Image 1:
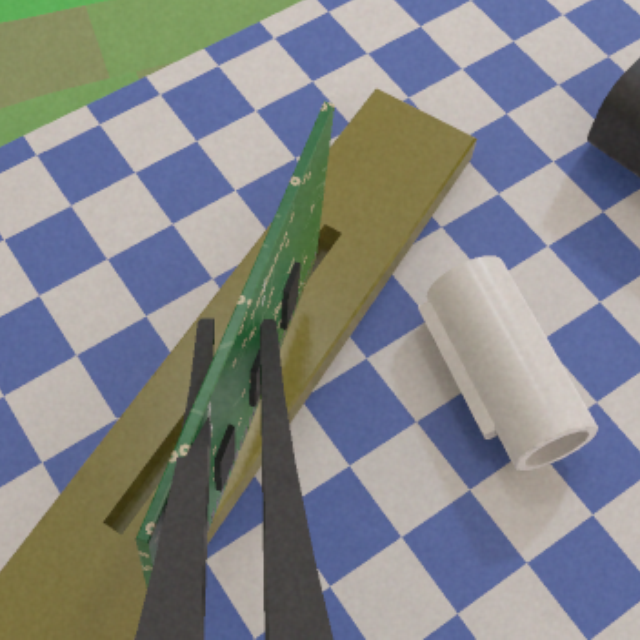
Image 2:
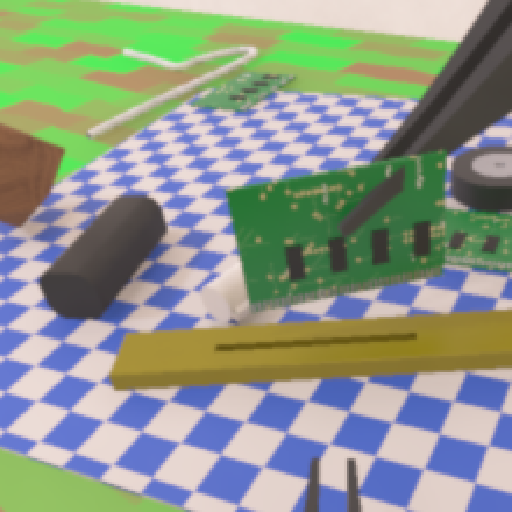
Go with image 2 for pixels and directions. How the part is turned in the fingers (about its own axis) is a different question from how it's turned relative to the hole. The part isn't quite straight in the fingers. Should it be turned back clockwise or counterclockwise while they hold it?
It should be turned back counterclockwise, 20 degrees.

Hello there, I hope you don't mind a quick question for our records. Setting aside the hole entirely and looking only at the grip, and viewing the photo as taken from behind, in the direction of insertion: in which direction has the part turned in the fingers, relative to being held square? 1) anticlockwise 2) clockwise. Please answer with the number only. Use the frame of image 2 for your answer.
2

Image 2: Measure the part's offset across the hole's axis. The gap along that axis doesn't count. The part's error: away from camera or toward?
Away from the camera.

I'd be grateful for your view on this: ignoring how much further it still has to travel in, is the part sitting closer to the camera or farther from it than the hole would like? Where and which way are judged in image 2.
farther

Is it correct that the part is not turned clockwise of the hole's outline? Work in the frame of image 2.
Yes

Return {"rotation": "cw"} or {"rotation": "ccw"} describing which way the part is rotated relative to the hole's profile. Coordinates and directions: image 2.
{"rotation": "ccw"}

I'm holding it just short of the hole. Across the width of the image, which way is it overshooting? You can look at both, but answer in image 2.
To the right.

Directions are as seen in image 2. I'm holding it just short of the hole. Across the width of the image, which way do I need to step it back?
To the left.

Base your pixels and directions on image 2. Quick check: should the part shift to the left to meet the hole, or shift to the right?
It should shift to the left.
